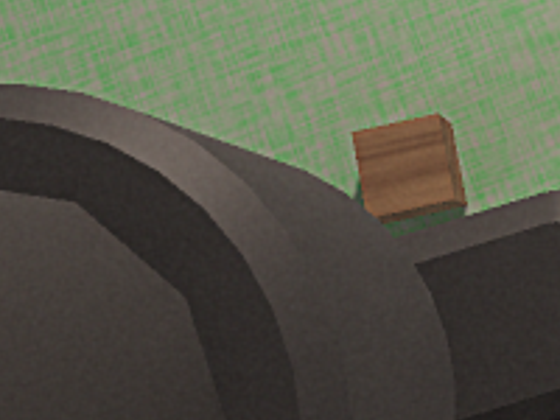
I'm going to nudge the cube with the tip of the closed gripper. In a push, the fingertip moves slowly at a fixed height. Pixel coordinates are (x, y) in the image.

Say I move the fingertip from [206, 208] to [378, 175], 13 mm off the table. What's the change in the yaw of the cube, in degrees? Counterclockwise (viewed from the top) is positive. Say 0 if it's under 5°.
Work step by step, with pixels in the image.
In the image, it goes mostly right.
The center of mass is at [410, 169].
The push's line passes through the center of mass.
Pushing right, through the center of mass, slides it with almost no turn.
Answer: 0
